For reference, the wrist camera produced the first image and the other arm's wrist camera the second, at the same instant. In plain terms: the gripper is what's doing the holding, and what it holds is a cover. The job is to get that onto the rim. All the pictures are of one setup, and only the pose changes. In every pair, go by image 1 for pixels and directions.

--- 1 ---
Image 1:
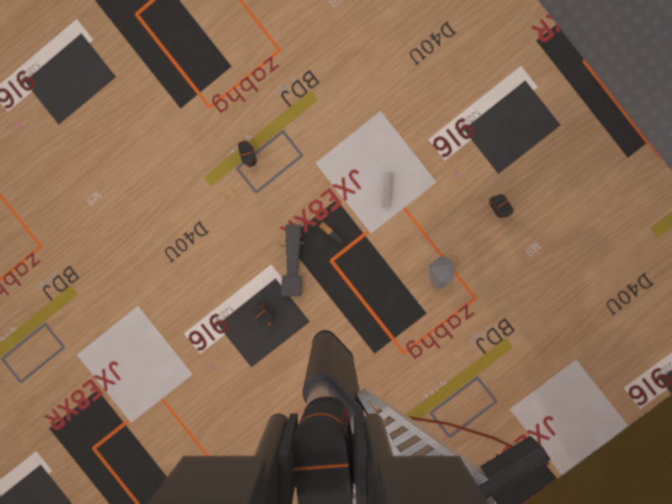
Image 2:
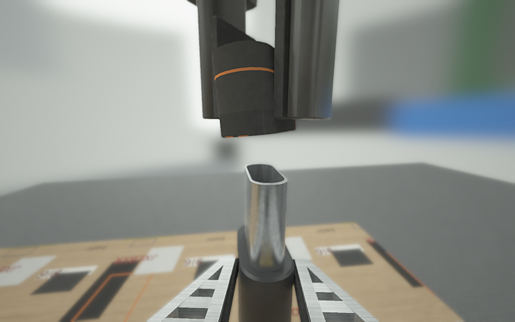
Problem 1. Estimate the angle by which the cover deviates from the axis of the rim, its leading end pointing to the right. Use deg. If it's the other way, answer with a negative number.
6
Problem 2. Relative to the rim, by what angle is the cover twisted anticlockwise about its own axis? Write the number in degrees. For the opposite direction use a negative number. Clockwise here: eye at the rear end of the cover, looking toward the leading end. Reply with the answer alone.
-36
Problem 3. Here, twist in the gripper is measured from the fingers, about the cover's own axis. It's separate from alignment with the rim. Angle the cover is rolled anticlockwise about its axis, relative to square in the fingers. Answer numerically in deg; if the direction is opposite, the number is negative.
7
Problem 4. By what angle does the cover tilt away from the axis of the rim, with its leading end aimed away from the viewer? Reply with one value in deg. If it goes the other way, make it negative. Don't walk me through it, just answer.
-1
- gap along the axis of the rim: 10 mm

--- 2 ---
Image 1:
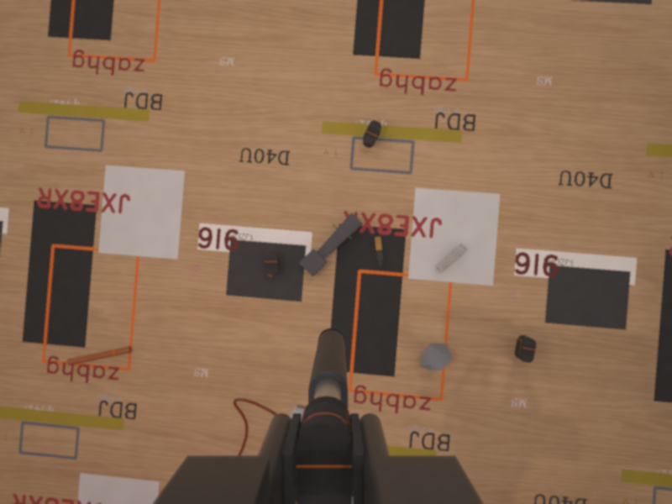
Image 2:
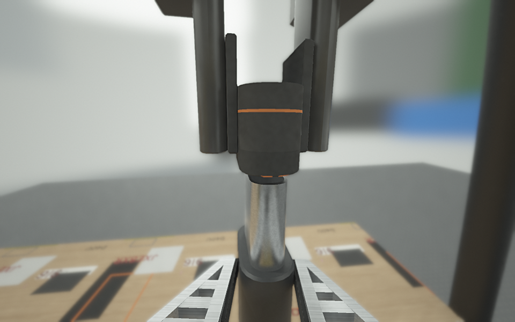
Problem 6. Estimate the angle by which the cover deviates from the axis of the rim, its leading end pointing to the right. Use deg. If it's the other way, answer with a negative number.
0
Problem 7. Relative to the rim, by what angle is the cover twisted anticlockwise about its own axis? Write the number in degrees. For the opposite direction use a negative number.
0
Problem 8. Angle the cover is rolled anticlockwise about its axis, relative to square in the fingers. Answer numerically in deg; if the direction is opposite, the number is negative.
0
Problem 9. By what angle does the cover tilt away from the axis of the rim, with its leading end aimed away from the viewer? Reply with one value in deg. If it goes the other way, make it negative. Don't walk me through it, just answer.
0
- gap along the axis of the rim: 3 mm
